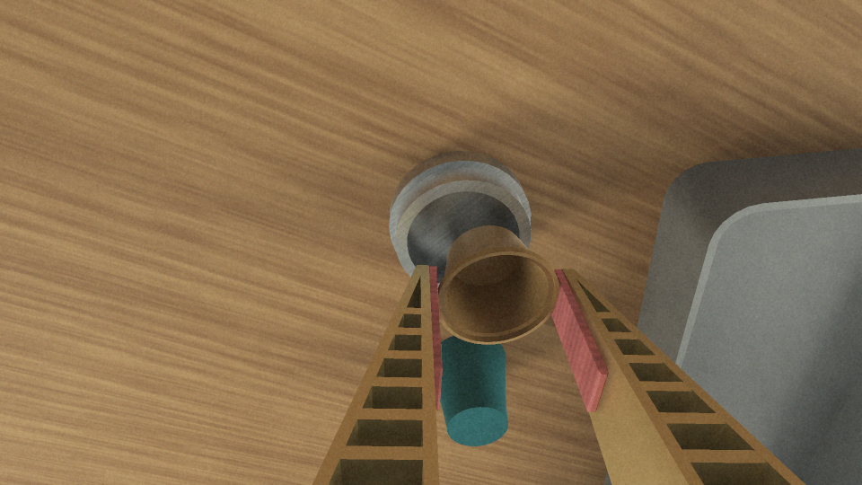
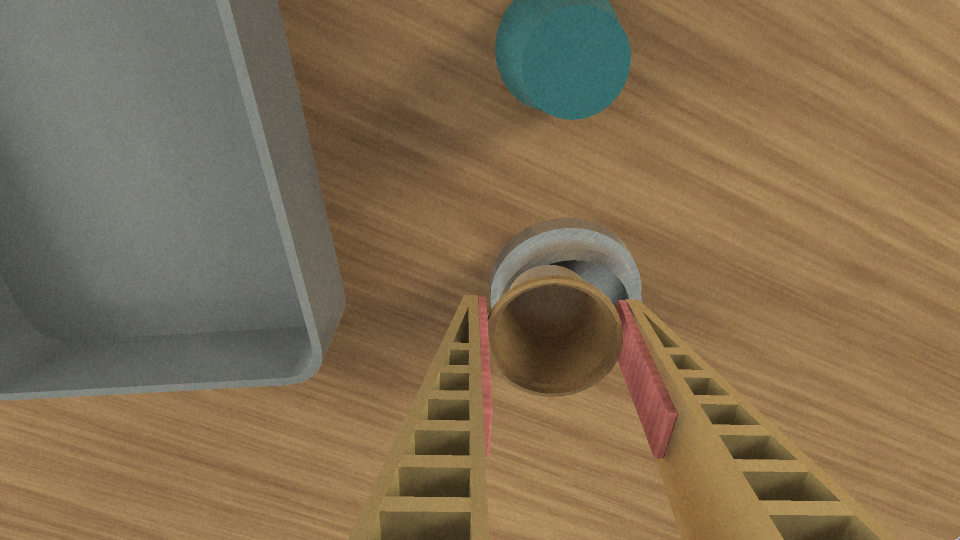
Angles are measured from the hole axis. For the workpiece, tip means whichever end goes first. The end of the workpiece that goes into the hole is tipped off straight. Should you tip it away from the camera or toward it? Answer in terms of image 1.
away
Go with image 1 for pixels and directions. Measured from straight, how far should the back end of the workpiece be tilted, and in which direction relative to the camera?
4°, toward the camera
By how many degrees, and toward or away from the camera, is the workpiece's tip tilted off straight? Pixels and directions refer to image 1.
4 degrees, toward the camera.
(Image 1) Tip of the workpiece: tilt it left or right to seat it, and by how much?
Right by 2°
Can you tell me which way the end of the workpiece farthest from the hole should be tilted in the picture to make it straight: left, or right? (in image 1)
Left
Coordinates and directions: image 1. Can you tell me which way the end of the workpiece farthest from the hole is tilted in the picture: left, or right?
Right
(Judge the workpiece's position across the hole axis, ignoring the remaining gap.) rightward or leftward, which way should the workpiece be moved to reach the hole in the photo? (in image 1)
leftward
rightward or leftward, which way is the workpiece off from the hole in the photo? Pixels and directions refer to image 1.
rightward
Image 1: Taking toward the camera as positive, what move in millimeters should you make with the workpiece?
5.8 mm
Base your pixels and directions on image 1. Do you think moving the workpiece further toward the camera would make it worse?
No
